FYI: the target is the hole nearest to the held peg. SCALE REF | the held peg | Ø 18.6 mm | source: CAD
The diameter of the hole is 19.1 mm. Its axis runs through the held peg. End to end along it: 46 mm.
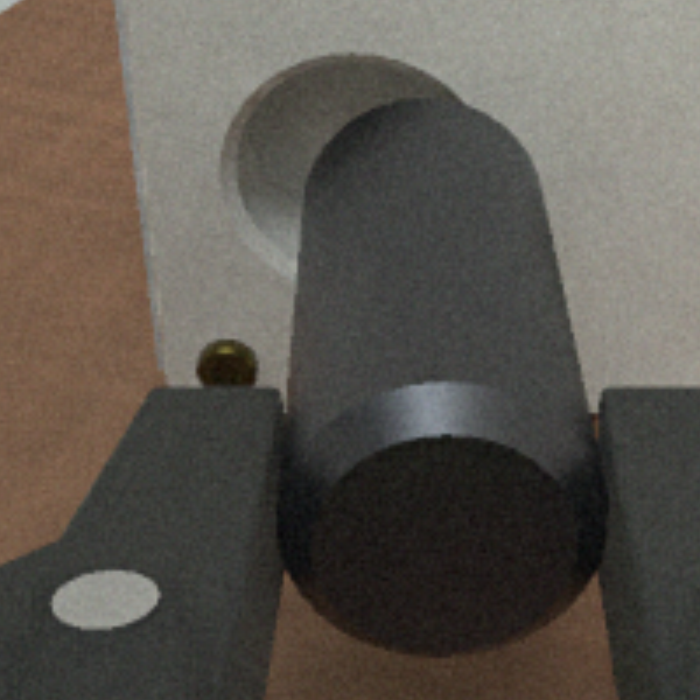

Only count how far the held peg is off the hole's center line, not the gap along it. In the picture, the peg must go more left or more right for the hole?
More left
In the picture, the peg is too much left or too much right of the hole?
Too much right
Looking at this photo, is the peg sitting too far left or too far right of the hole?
It's sitting too far right.
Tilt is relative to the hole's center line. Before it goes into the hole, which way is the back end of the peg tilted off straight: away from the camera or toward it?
The back end is tilted 5.3° toward the camera.
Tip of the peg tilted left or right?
Left
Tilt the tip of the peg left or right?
Right
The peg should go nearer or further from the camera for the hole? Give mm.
Nearer, 1.1 mm.
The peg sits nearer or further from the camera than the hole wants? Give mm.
Further, 1.1 mm.
